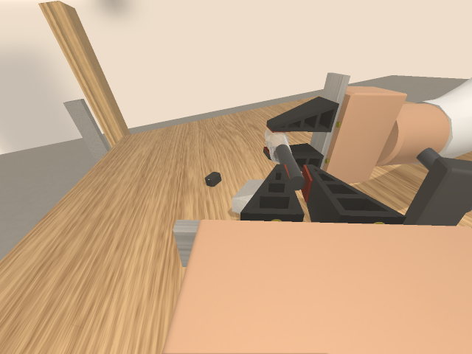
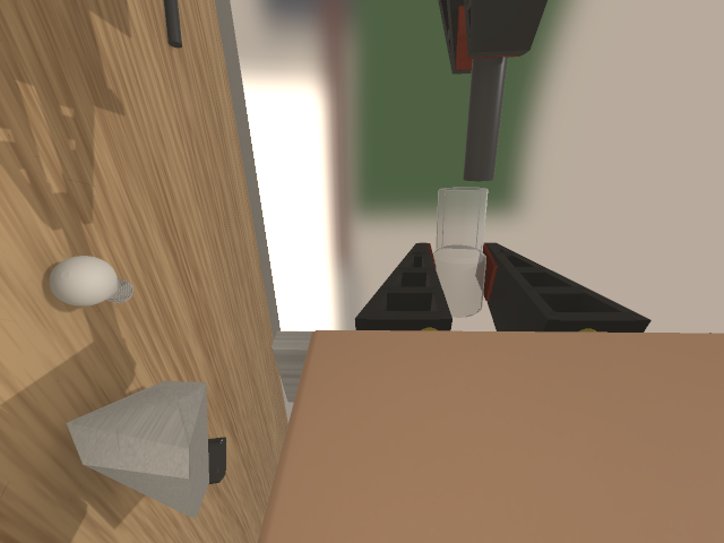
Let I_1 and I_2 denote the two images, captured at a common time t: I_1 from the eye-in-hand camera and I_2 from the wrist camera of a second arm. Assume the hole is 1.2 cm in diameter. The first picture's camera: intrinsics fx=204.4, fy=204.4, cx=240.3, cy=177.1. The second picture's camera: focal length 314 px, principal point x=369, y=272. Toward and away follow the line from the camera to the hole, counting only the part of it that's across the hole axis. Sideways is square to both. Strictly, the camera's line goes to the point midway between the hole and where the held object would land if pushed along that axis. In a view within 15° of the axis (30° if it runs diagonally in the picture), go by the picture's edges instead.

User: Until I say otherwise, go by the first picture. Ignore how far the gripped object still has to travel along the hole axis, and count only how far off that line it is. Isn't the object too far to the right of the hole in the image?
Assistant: Yes
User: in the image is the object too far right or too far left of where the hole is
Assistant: too far right
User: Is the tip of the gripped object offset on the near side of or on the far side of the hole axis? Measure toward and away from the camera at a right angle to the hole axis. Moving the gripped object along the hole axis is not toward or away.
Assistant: Near side
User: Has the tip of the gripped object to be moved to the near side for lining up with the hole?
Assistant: No
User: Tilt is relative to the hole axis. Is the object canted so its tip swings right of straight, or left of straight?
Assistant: Left
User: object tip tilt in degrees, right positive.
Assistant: -3
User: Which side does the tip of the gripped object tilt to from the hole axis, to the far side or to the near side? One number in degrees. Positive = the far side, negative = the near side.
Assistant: -1
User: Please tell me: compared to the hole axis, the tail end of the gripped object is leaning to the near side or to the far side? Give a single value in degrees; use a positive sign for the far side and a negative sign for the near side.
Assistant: 1
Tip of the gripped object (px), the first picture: x=281, y=150
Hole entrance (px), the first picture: x=280, y=154
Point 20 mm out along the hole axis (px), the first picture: x=284, y=168
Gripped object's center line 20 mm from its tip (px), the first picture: x=287, y=163
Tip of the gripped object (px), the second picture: x=478, y=179
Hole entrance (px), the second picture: x=462, y=188
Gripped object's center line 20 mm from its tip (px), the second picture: x=484, y=112
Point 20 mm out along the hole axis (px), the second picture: x=466, y=123
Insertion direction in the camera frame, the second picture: [0.03, 0.95, 0.32]
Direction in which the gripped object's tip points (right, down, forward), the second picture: [0.03, 0.92, 0.38]
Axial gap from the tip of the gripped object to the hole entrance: 2.8 mm
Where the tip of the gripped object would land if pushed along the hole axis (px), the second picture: x=477, y=188
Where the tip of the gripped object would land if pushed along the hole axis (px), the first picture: x=281, y=148
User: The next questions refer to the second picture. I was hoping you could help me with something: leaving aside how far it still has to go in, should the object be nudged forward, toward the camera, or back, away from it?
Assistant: forward
